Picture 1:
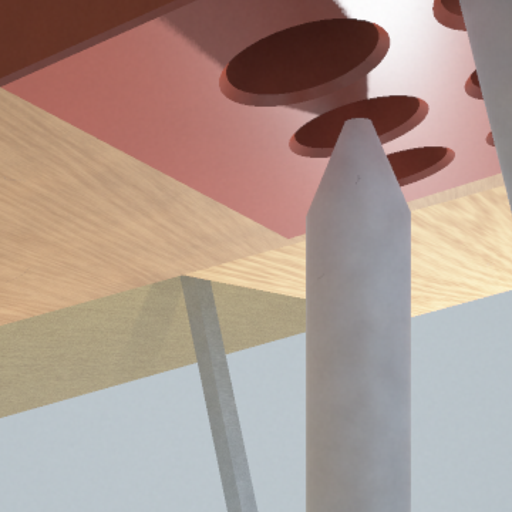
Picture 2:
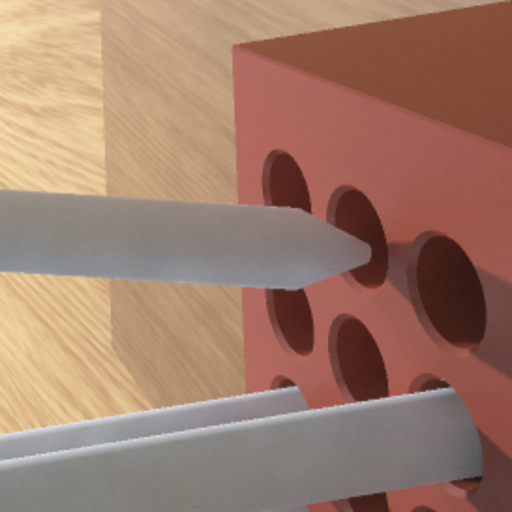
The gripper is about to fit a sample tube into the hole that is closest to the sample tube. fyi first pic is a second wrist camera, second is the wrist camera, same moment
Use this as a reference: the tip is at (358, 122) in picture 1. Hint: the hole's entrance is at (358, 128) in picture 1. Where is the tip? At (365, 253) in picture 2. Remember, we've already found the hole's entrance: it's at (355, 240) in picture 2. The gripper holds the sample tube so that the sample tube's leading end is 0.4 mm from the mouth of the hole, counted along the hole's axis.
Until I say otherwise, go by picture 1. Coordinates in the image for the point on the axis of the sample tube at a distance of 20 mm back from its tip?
(358, 320)

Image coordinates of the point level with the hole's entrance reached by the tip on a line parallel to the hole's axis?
(357, 117)

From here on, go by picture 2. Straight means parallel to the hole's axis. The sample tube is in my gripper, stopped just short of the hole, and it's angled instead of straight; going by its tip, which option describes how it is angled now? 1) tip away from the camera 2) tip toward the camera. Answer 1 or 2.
1

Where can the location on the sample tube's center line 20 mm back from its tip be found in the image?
(213, 243)

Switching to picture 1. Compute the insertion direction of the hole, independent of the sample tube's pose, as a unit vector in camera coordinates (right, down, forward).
[-0.20, -0.97, 0.11]

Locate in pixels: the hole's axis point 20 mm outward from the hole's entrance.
(400, 314)

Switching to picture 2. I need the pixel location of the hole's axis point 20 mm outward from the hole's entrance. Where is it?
(205, 264)

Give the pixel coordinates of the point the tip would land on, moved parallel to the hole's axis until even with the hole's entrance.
(368, 252)

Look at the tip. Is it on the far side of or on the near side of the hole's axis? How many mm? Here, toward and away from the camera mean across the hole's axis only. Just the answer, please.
2.5 mm to the near side

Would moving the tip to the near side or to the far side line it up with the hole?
Far side
